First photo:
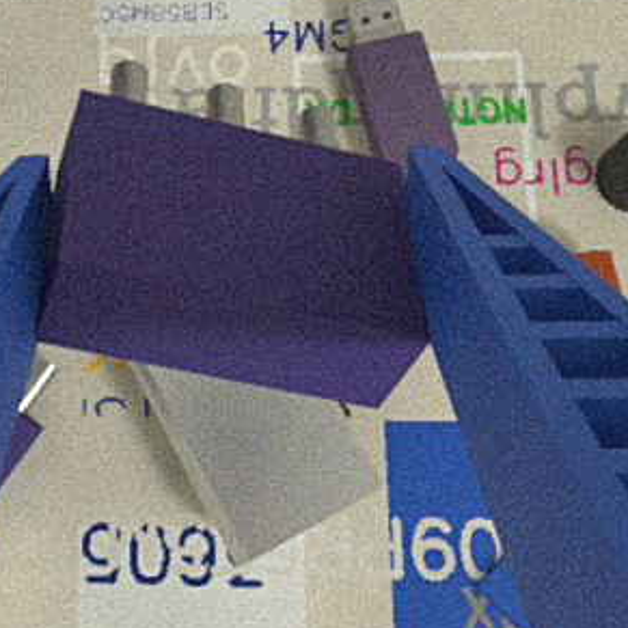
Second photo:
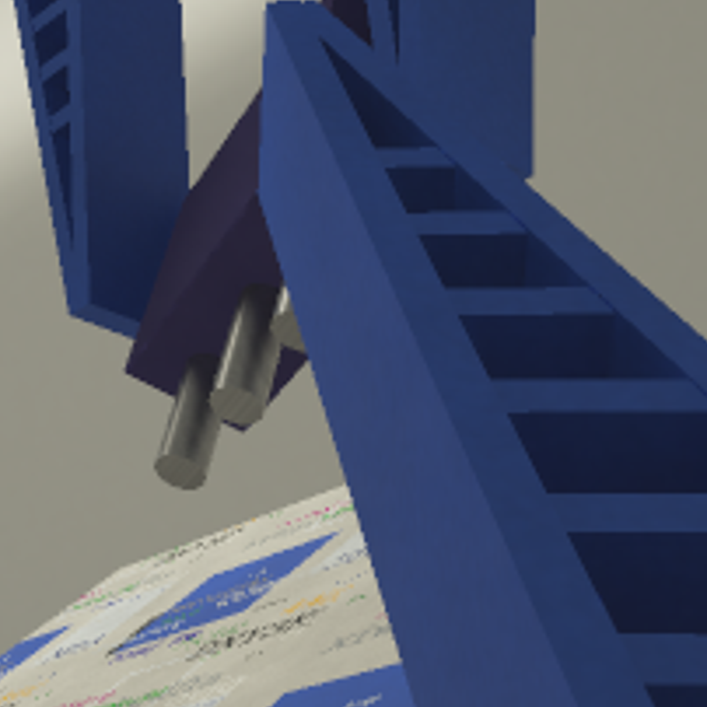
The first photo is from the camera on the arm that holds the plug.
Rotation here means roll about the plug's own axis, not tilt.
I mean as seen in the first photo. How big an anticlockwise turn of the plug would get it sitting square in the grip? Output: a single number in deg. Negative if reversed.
19.4
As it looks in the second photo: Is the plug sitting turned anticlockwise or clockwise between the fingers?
anticlockwise
